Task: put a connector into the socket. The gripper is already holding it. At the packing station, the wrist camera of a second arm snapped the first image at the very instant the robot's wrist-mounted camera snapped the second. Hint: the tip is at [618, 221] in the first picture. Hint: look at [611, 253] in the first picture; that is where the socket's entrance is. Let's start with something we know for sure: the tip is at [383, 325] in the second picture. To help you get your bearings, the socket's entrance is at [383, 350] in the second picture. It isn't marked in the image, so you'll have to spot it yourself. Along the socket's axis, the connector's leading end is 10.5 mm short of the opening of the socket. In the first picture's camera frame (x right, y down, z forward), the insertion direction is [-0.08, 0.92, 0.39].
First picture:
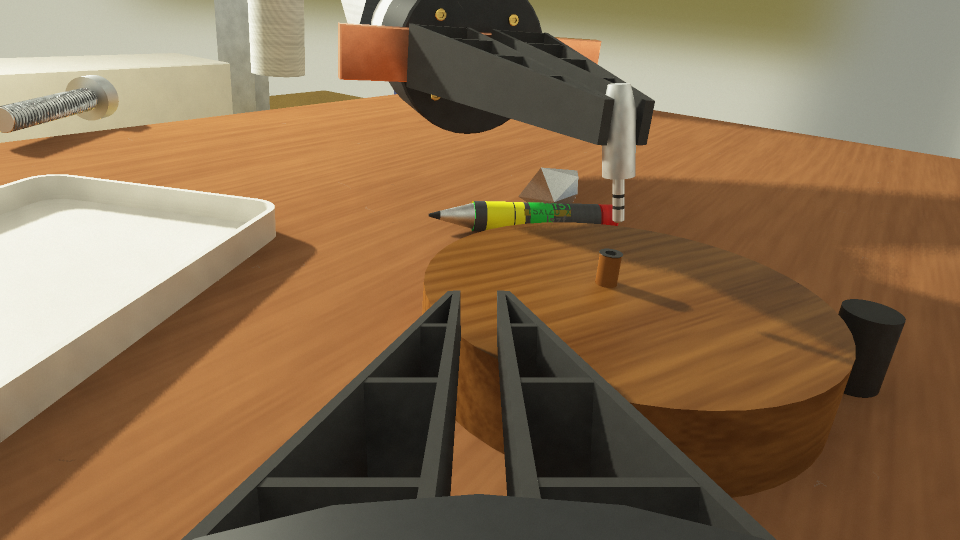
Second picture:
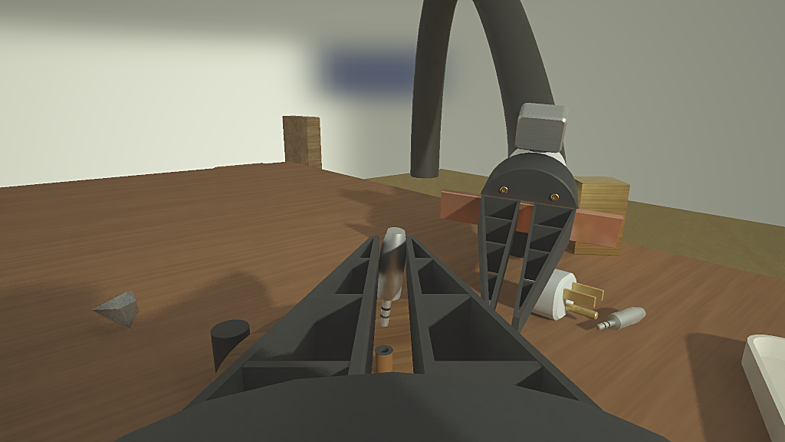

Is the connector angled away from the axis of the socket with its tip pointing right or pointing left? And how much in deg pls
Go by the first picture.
right, 9°
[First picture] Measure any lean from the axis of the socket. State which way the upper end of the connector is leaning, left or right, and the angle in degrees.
Left, 9 degrees
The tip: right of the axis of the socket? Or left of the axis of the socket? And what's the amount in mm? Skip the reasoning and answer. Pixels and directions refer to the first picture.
right, 1 mm
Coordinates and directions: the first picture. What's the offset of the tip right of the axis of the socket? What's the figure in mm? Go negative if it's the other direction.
1
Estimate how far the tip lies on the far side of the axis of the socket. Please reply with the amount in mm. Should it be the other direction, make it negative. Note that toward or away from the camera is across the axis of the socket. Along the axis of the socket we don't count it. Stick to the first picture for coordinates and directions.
-1
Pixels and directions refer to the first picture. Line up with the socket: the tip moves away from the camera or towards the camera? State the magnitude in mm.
away, 1 mm
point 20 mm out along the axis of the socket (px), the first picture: [621, 190]
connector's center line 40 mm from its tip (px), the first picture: [619, 84]
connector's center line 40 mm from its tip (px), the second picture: [396, 231]
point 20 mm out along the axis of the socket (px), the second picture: [383, 303]
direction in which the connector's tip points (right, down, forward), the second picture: [-0.12, 0.93, 0.36]
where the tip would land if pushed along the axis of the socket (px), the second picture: [383, 349]
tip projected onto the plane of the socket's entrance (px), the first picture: [612, 254]
